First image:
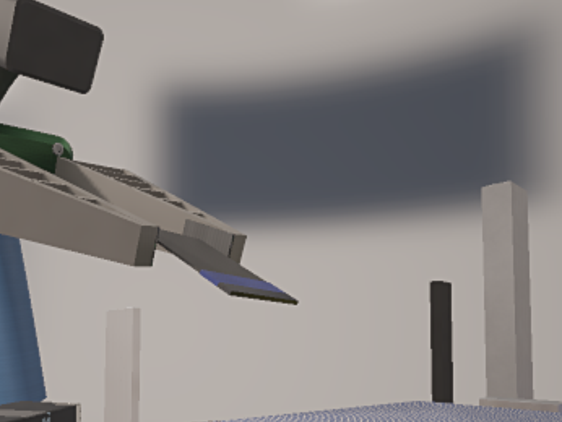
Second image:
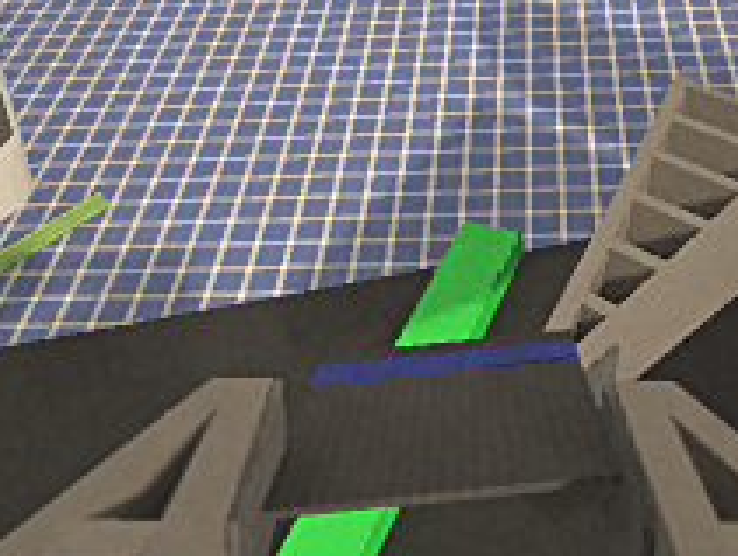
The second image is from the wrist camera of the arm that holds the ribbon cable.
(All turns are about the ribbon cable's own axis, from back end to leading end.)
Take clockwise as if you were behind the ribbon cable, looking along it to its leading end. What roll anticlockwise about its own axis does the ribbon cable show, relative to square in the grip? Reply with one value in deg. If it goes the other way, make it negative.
7

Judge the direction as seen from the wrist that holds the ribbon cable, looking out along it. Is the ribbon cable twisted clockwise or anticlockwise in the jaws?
anticlockwise
